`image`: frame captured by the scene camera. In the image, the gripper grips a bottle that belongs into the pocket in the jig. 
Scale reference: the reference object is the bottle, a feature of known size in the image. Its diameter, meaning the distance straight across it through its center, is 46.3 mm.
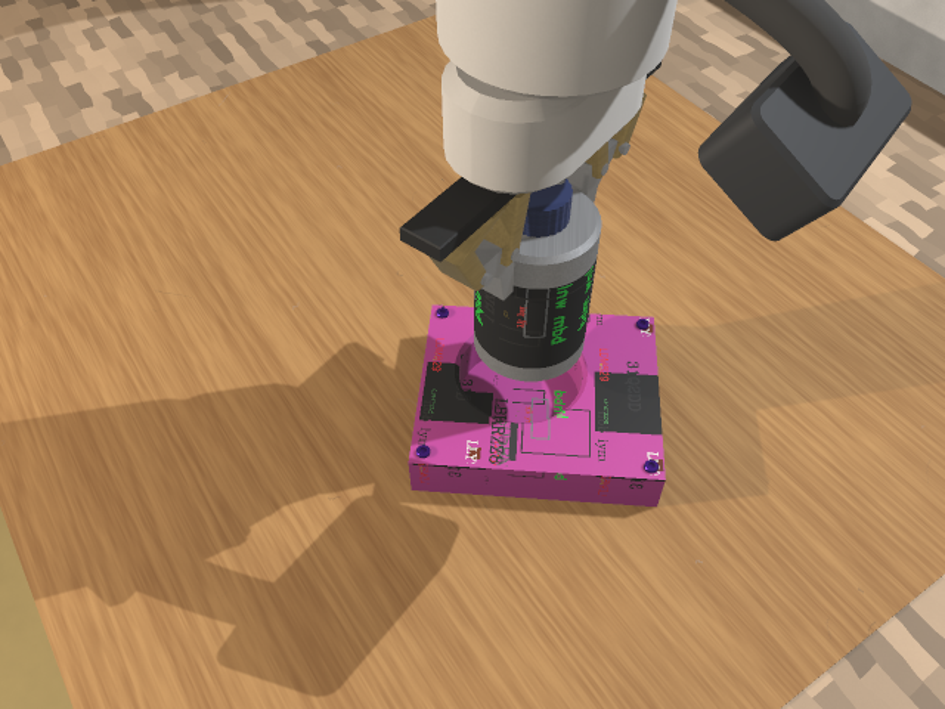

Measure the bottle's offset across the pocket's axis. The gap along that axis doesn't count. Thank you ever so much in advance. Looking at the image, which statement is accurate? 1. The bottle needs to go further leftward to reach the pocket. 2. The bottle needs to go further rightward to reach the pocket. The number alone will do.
1
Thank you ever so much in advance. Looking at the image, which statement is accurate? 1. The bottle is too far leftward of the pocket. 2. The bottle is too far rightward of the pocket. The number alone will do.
2
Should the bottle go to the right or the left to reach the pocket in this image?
The left
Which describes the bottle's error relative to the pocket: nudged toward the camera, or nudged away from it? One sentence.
It's nudged toward the camera.
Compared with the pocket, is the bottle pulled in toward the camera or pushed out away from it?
Pulled in
